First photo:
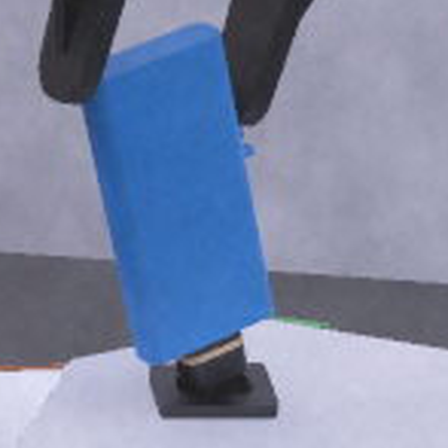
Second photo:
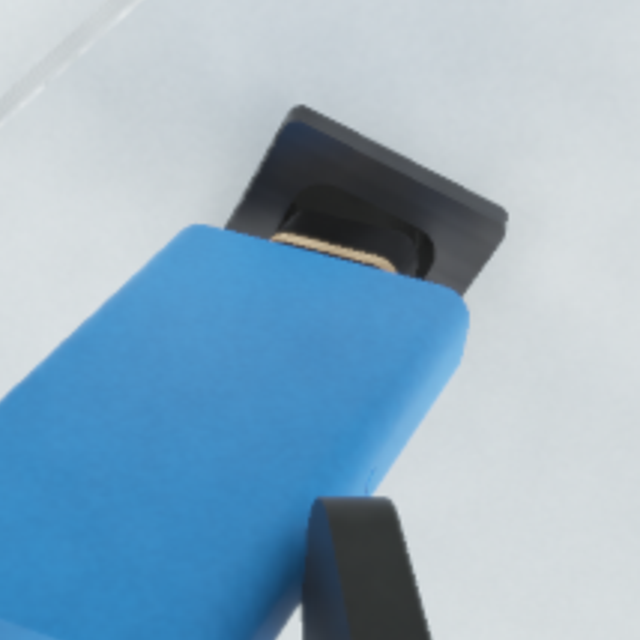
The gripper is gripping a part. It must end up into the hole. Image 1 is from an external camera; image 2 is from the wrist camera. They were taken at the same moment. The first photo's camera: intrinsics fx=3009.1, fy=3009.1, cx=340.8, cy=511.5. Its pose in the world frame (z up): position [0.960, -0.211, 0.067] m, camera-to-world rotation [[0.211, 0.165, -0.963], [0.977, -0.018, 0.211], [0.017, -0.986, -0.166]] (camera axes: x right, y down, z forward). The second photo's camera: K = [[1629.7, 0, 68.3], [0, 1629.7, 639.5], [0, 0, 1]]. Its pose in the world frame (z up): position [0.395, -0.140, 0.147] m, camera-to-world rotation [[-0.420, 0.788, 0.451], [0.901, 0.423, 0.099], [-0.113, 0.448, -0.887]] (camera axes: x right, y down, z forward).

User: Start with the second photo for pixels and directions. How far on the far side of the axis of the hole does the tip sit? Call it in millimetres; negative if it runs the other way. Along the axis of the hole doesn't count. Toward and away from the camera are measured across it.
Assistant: 0
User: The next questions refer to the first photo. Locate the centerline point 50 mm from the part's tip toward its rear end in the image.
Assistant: x=163, y=126
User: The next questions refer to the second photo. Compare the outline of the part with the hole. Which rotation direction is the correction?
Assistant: Clockwise
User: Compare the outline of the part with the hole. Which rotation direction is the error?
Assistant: Counterclockwise
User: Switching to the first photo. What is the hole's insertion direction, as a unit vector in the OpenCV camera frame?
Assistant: [-0.09, 0.87, 0.49]
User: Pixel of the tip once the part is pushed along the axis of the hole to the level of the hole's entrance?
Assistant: x=213, y=384
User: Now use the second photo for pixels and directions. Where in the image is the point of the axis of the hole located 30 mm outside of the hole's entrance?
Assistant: x=302, y=453
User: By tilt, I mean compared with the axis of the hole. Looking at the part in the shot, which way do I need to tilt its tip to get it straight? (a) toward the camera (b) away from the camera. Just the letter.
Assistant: a
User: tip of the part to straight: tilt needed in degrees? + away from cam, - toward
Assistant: -5°
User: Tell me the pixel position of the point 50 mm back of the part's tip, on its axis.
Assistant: x=98, y=552
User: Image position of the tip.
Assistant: x=350, y=258
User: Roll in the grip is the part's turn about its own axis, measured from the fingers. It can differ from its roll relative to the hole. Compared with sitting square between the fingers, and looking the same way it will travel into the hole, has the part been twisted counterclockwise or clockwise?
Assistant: clockwise
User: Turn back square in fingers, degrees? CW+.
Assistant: -2°
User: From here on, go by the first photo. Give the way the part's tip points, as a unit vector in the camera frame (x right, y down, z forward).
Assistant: [0.16, 0.84, 0.52]
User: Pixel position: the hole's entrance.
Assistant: x=213, y=384
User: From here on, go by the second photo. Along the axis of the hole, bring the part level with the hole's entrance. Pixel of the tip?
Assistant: x=353, y=248
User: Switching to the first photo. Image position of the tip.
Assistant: x=214, y=376
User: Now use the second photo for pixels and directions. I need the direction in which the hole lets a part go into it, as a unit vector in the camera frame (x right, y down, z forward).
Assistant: [0.25, -0.69, 0.68]
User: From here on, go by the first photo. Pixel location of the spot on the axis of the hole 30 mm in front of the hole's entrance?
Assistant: x=225, y=233
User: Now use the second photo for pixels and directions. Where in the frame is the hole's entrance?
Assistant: x=354, y=247
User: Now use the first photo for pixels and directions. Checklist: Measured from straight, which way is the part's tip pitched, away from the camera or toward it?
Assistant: The tip is pitched 2° away from the camera.
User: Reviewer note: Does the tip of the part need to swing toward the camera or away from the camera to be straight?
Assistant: The tip needs to swing 2° toward the camera.
